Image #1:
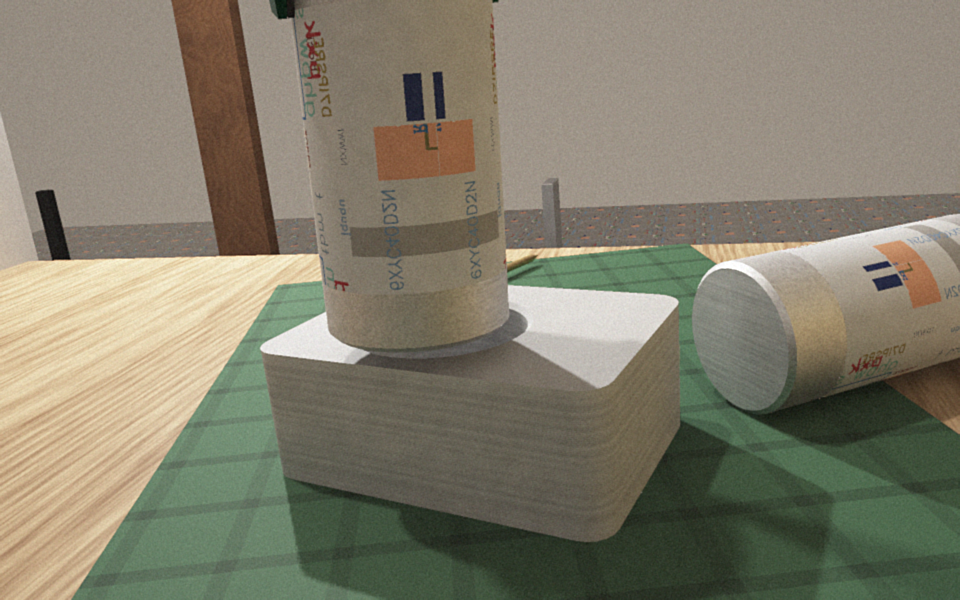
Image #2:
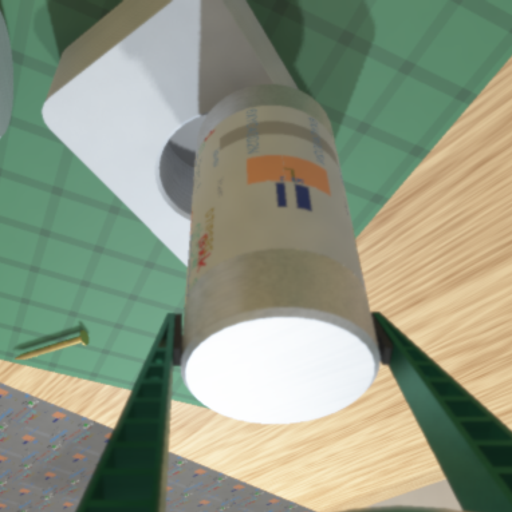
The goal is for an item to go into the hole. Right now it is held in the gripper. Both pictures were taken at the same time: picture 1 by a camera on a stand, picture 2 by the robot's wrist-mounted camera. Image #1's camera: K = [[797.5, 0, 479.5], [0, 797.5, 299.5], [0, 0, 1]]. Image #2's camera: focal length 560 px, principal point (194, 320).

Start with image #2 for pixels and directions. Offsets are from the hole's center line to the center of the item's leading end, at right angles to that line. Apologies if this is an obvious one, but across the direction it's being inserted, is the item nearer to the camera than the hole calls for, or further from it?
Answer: nearer
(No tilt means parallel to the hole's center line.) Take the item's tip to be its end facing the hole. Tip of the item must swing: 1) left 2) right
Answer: 1
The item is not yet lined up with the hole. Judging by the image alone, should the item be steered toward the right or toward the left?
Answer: Toward the left
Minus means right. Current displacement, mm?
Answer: -19.7 mm
